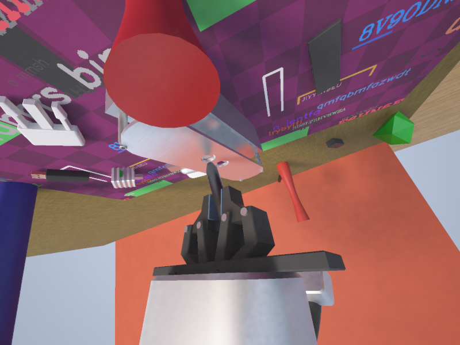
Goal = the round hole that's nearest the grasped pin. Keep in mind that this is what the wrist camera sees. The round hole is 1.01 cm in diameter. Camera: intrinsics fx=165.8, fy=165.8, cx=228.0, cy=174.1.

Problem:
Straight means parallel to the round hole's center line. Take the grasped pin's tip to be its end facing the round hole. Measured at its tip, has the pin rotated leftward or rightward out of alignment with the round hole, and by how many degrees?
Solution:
Leftward, 3.4°
